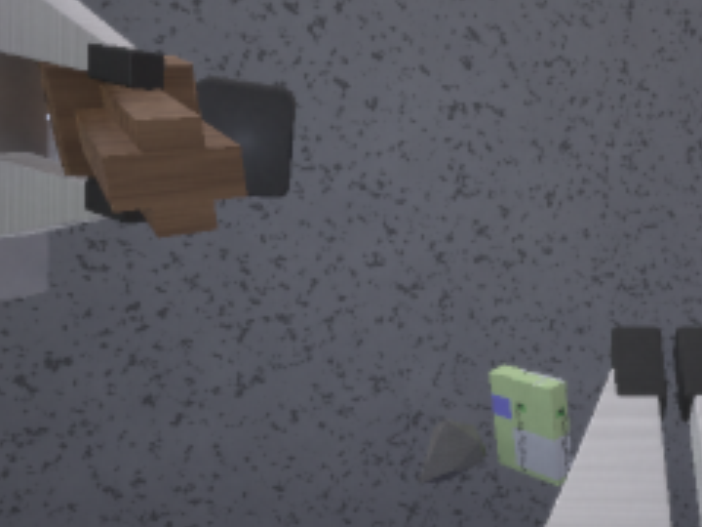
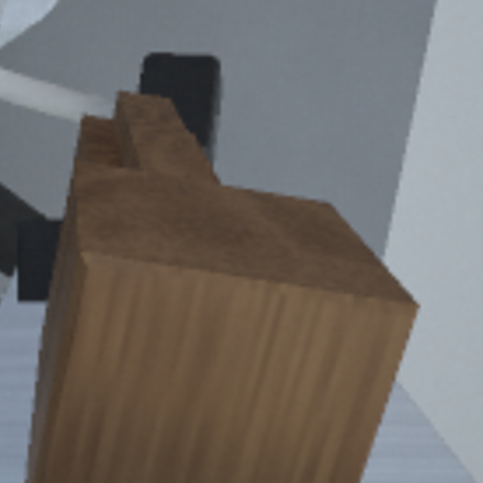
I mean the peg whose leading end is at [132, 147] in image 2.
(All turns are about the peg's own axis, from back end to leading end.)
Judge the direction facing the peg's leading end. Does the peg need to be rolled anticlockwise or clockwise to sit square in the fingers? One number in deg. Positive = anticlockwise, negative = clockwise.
-10

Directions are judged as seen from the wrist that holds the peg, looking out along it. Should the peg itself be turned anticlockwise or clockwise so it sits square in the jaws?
anticlockwise

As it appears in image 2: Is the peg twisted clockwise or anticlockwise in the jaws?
clockwise
